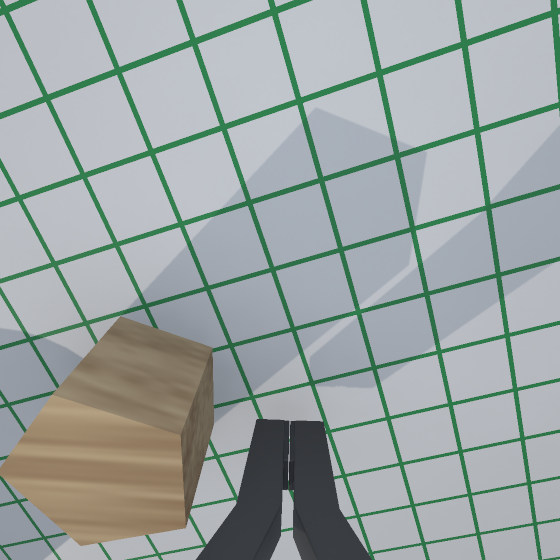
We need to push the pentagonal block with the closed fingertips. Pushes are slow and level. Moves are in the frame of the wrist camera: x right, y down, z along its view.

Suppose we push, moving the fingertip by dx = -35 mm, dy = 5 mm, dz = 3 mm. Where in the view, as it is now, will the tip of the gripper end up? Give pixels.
[174, 445]

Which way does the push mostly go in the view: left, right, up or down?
left

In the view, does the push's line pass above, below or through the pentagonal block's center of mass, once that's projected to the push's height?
Below it

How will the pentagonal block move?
It slides, and turns clockwise by about 35° (seen from above).
